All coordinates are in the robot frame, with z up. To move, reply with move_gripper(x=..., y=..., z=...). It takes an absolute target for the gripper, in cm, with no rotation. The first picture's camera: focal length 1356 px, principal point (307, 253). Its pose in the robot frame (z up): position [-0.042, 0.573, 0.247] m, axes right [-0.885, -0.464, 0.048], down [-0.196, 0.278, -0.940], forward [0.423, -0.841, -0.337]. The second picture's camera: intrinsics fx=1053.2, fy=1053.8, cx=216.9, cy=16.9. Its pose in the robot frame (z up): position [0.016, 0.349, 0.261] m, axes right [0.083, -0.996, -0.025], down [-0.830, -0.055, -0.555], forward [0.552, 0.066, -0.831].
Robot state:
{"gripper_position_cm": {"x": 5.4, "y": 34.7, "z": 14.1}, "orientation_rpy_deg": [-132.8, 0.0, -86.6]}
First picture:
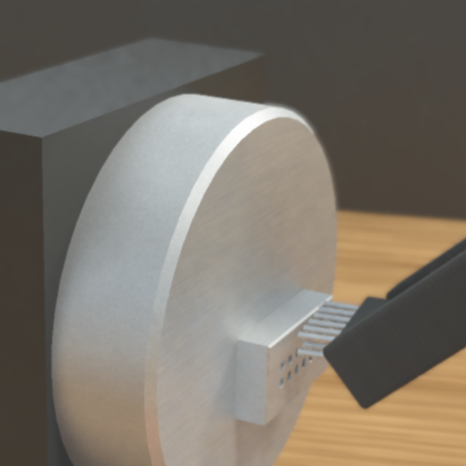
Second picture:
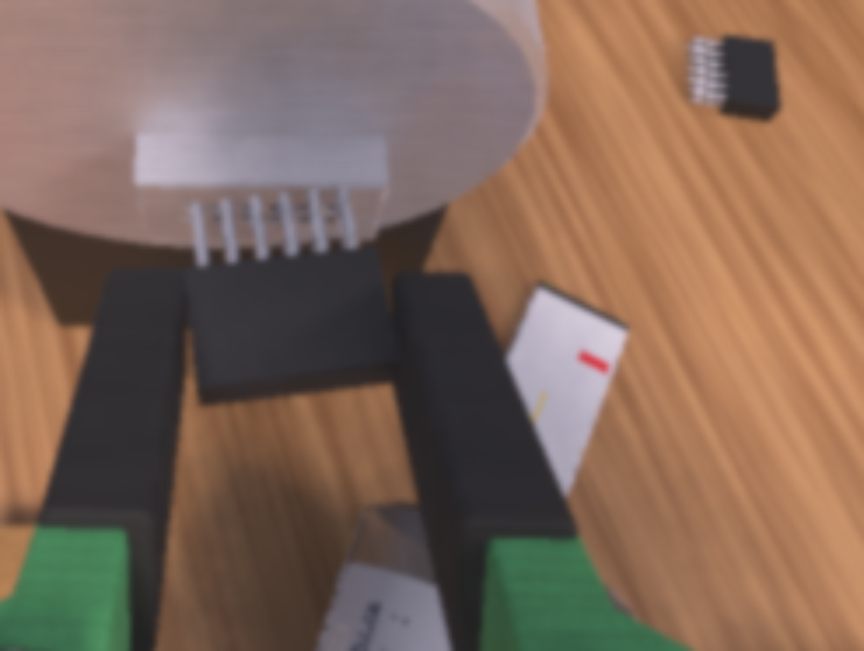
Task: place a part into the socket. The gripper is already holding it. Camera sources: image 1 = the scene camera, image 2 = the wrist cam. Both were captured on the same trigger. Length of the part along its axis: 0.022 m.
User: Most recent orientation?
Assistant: [-132.8, 0.0, -86.6]

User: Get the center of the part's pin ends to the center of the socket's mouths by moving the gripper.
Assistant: move_gripper(x=5.5, y=34.8, z=13.4)
